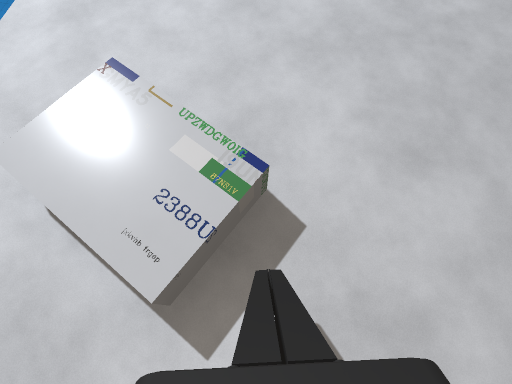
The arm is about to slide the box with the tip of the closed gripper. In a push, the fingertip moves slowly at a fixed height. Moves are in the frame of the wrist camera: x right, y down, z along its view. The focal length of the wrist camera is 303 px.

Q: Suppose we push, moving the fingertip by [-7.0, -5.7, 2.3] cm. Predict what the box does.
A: It slides along with almost no turn.
